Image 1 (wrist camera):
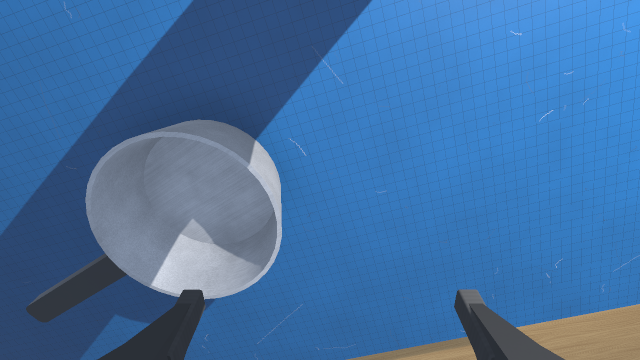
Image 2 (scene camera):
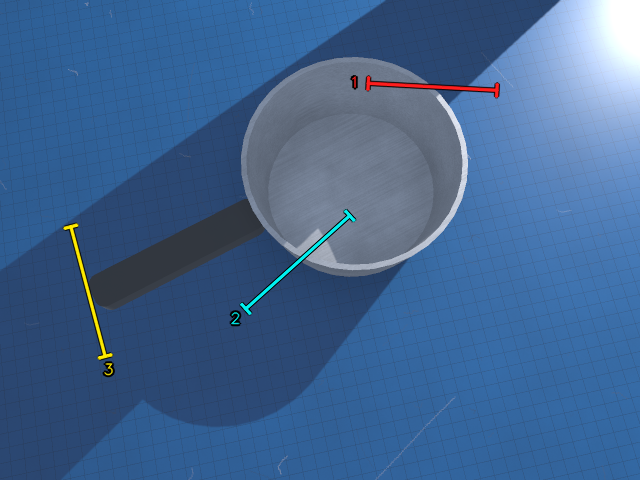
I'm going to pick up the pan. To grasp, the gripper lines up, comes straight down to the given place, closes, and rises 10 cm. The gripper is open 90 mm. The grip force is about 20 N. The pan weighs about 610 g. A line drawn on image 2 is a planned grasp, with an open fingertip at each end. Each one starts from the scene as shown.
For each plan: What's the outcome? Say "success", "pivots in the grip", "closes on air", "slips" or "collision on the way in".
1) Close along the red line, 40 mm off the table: collision on the way in
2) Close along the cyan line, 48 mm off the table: pivots in the grip
